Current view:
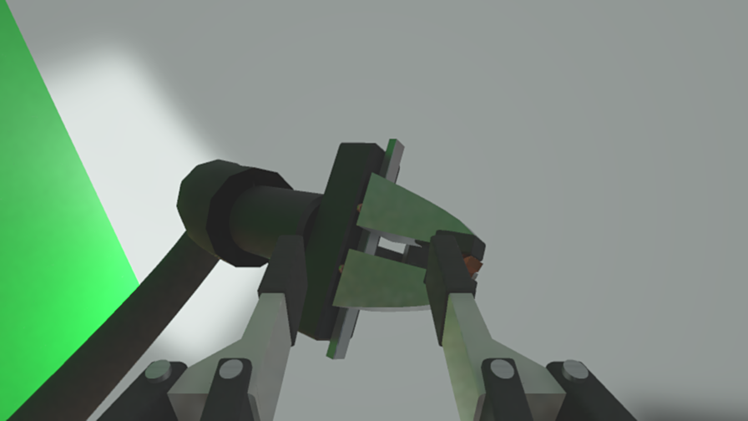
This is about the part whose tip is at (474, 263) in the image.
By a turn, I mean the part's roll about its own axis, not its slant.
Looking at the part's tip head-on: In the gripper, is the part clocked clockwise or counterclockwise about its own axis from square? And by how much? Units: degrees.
18° clockwise
